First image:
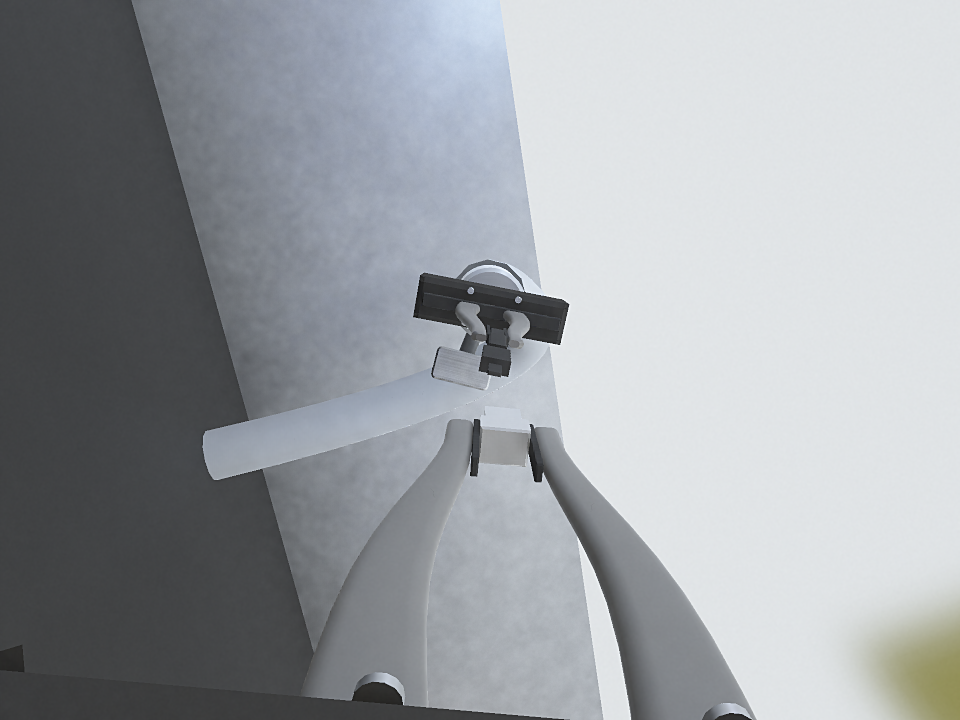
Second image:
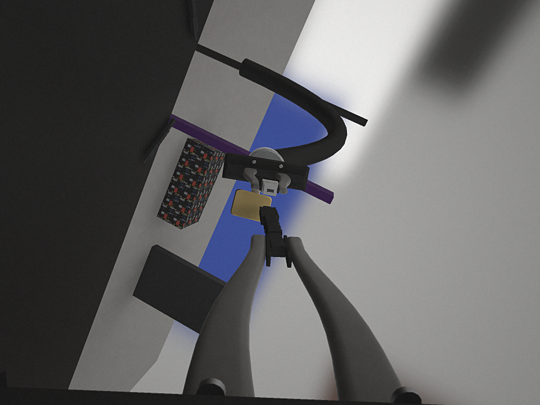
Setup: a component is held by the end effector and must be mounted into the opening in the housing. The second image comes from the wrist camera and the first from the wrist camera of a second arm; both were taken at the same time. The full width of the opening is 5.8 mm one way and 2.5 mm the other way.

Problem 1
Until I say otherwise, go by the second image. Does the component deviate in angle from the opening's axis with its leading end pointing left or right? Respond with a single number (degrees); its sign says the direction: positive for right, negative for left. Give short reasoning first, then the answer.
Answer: Leading end at (266, 207)
50 mm back along its center line: (271, 225)
If it were straight, that would be at (268, 225)
The difference has a component of 2.7 px right
At about 1.6 px/mm, that's 2.7 / 1.6 = 1.7 mm
Its back end leans asin(1.7 / 50) = 2° that way, so its leading end points left
=> -2
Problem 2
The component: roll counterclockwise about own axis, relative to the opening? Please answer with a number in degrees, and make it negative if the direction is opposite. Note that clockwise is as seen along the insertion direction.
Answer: 6
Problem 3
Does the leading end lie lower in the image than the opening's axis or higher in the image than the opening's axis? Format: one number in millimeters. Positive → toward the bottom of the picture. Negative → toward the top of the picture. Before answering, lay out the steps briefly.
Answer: Leading end at (266, 207), opening at (270, 190)
Gap along the axis ≈ 27.4 mm
Pushed straight in, it lands at (265, 199)
Its miss has a component of 9.1 px toward the bottom of the picture
Scale that way ≈ 1.14 px/mm
Offset = 9.1 / 1.14 = 8.0 mm
=> 8.0
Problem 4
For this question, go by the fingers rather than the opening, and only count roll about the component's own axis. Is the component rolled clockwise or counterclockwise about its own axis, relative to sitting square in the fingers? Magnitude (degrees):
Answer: 0°
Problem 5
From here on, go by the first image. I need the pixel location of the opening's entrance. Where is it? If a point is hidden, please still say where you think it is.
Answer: (501, 419)
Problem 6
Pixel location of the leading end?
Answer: (494, 374)
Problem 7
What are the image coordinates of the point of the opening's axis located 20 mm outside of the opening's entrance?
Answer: (499, 402)
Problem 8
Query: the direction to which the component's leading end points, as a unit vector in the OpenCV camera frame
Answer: [-0.04, 0.20, -0.98]
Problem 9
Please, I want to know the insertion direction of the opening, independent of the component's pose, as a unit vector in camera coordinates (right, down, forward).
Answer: [-0.01, 0.21, -0.98]
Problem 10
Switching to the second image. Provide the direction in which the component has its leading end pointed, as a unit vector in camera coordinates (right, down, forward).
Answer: [-0.07, -0.22, 0.97]
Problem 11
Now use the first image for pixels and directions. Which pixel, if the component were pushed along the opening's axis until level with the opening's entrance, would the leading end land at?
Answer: (495, 393)
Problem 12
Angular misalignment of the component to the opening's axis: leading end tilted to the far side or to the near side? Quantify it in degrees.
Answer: 1° to the near side
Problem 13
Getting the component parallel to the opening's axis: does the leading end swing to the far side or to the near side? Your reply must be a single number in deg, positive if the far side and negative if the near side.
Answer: 1
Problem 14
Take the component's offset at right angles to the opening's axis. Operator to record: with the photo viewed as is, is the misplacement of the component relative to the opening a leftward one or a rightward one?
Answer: Leftward
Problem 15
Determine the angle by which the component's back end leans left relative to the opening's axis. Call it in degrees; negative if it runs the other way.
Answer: -2
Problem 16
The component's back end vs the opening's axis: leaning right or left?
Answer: right
